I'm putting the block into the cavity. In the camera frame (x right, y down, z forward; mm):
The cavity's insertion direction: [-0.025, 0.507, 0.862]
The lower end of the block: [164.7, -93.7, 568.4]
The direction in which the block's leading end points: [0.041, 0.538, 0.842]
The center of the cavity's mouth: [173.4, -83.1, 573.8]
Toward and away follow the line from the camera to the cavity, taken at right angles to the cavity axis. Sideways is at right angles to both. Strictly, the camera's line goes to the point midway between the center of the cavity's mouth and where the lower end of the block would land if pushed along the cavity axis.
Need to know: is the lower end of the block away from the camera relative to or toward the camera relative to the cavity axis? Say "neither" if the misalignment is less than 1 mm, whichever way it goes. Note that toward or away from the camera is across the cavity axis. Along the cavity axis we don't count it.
away
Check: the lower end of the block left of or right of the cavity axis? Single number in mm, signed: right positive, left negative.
-10.9
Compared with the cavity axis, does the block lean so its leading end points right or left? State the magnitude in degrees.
right, 4°
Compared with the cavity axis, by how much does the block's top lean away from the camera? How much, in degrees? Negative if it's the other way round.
0
